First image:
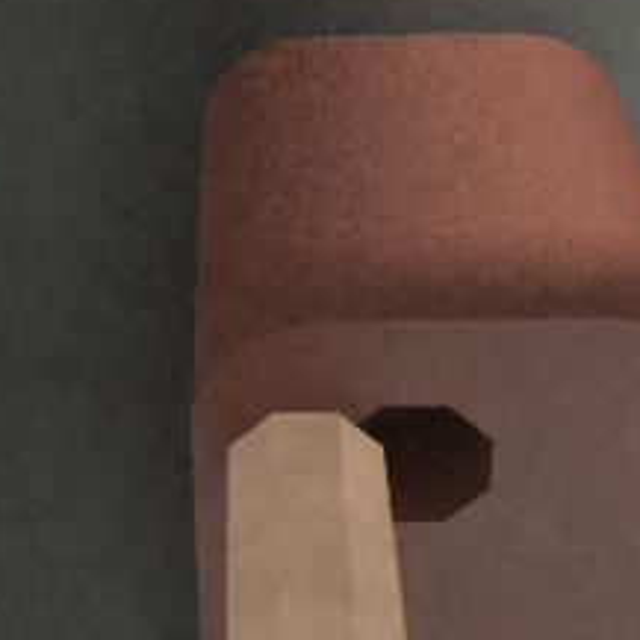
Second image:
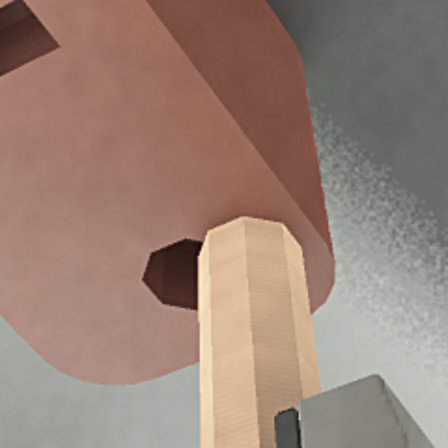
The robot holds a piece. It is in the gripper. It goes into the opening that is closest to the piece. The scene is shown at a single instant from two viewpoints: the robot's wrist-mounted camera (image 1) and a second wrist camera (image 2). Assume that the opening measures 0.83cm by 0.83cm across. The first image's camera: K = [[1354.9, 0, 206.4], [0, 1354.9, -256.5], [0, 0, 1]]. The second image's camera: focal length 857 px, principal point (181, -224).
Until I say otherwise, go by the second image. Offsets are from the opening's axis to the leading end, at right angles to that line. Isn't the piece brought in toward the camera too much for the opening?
Yes
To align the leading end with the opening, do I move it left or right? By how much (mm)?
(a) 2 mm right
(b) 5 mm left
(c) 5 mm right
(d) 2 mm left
b
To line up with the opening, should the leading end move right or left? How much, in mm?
Left, 5 mm
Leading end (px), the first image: (305, 471)
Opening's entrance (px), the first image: (413, 465)
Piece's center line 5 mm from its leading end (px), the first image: (310, 558)
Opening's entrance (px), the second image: (193, 275)
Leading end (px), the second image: (249, 252)
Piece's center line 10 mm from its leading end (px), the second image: (258, 376)
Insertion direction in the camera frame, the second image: [0.02, -0.38, 0.93]
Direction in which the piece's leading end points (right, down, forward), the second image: [0.01, -0.39, 0.92]
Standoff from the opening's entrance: 0 mm
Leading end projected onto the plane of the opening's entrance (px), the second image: (249, 250)
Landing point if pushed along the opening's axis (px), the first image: (305, 468)
